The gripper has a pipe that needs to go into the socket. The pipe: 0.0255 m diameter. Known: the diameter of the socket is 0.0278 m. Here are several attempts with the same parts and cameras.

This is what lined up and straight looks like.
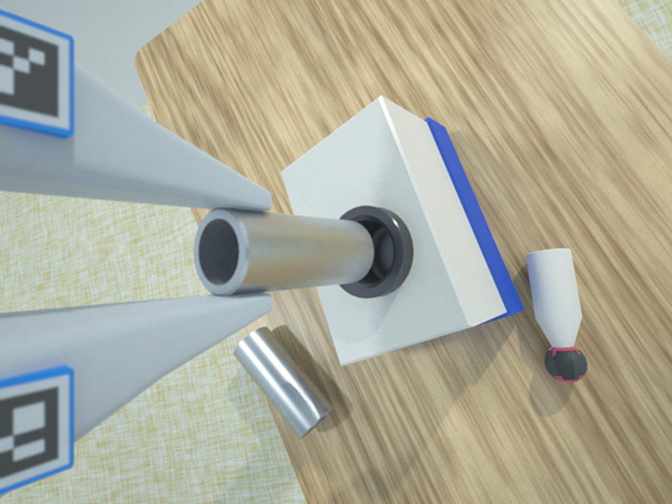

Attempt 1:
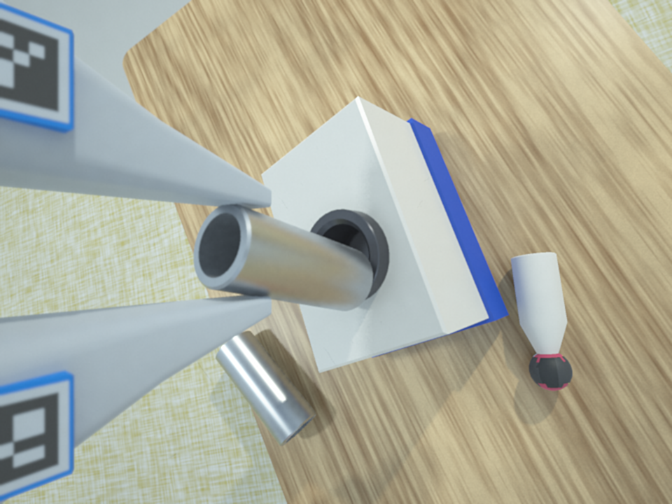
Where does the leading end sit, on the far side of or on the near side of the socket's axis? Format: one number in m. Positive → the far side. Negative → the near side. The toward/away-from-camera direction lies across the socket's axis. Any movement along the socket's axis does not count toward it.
-0.0054
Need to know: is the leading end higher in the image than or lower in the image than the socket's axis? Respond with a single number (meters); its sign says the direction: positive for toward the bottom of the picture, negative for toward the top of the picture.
+0.0095
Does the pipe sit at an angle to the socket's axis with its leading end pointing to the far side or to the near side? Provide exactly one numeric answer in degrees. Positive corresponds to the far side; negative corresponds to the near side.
+1
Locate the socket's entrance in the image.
(338, 256)
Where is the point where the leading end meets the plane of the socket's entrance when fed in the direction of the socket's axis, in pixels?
(350, 279)

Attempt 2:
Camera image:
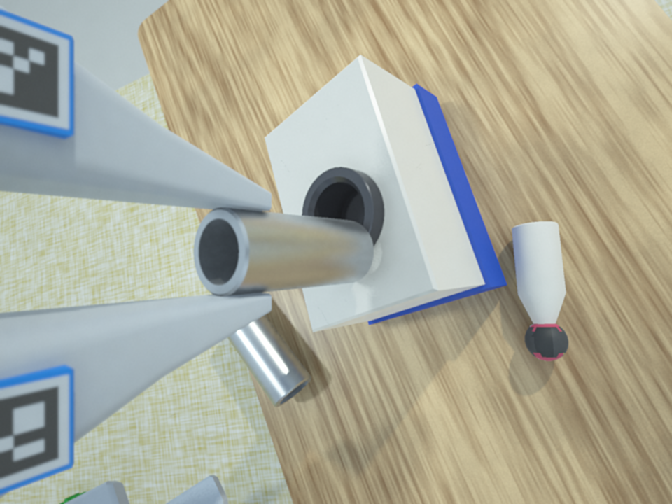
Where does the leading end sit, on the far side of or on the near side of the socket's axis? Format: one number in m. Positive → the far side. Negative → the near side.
-0.0091
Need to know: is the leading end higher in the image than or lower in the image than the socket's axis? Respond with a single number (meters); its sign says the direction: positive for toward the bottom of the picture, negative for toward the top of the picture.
+0.0151
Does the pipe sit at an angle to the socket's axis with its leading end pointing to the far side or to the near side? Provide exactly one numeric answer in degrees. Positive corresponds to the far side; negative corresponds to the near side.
+3
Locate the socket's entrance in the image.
(334, 214)
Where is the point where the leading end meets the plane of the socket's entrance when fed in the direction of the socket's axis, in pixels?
(348, 252)

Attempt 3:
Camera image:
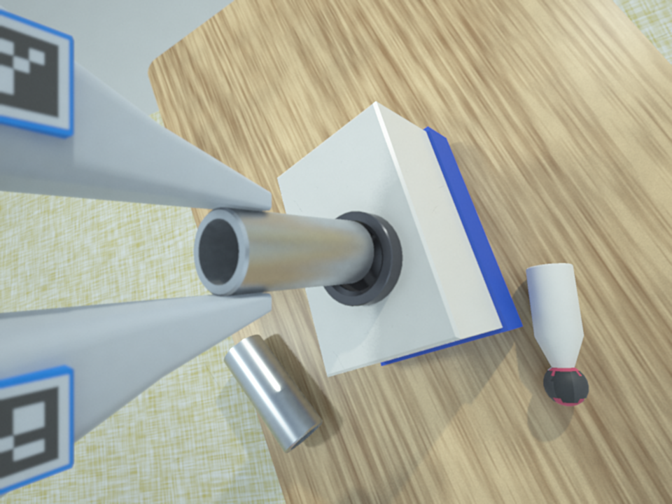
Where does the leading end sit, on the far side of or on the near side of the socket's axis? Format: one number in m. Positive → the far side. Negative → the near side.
-0.0014
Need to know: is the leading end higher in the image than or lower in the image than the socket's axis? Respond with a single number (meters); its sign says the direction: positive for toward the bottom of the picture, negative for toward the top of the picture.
-0.0025
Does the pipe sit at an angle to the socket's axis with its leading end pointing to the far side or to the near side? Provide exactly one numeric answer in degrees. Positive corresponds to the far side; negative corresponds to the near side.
+3
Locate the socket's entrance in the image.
(351, 258)
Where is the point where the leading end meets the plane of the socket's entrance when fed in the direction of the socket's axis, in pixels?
(354, 252)

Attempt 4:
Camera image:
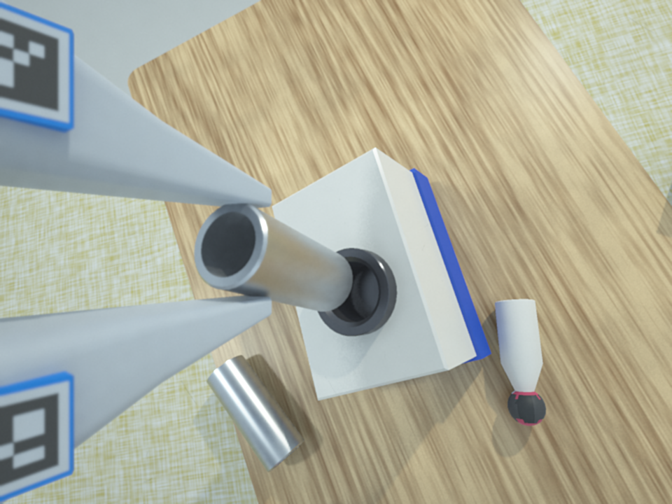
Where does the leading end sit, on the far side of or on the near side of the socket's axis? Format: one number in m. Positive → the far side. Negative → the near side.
+0.0015
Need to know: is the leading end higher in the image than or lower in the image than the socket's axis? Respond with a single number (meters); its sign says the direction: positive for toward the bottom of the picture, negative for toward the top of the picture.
-0.0042
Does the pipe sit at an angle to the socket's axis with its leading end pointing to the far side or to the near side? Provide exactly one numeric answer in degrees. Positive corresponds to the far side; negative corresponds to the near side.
+8
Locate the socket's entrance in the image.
(348, 291)
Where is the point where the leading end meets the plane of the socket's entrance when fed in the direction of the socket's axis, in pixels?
(346, 282)

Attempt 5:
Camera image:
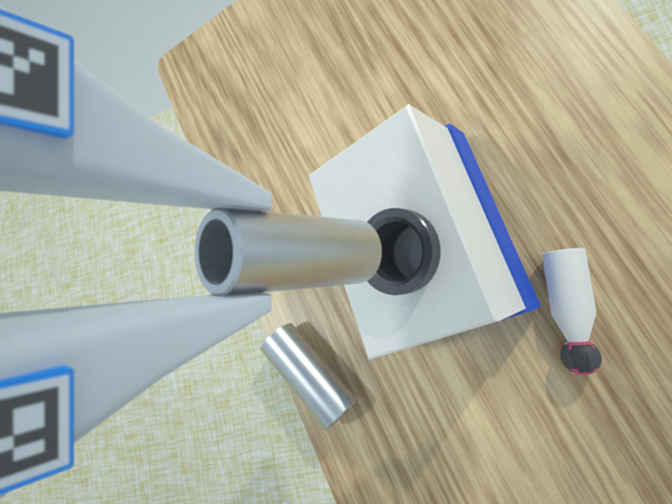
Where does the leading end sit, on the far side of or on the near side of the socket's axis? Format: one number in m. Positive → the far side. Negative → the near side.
0.0000
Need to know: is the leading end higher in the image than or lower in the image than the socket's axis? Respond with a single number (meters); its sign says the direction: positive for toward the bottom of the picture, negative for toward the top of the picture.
+0.0001
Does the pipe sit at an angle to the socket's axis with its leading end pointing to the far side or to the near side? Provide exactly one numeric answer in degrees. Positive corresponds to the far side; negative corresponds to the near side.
-5
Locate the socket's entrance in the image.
(392, 251)
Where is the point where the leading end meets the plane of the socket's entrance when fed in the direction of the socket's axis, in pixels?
(391, 251)

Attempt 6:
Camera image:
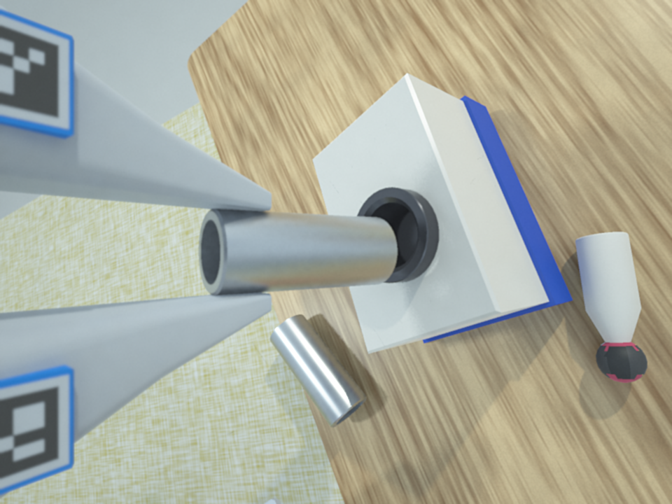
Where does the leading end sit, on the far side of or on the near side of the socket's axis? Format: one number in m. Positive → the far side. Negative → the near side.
-0.0061
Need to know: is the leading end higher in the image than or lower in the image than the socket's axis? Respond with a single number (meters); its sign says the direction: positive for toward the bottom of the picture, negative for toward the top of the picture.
+0.0064
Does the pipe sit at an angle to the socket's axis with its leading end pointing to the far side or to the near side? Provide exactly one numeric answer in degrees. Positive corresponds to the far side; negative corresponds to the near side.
-9
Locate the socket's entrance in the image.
(386, 235)
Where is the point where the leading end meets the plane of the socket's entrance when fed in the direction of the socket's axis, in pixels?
(398, 251)

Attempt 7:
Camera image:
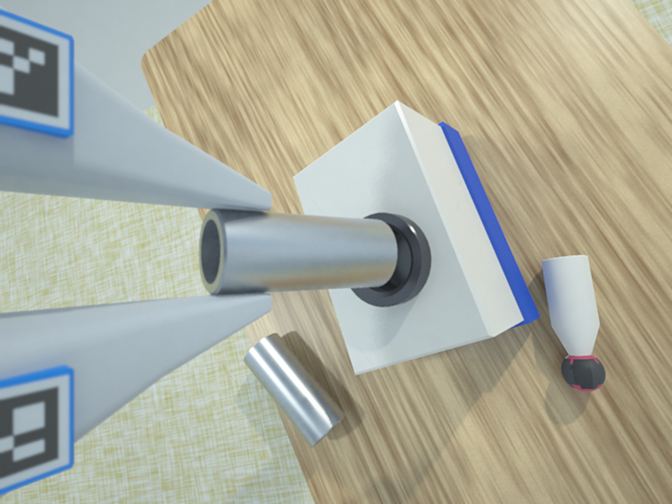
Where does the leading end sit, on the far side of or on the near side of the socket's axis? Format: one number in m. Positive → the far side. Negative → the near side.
-0.0074
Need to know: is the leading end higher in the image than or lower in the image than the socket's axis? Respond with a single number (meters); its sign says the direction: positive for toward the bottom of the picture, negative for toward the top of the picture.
-0.0027
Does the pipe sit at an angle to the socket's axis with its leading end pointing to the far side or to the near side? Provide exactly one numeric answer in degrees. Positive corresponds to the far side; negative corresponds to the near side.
-18
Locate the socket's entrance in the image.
(379, 259)
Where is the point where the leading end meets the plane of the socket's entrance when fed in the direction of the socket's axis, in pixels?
(394, 253)
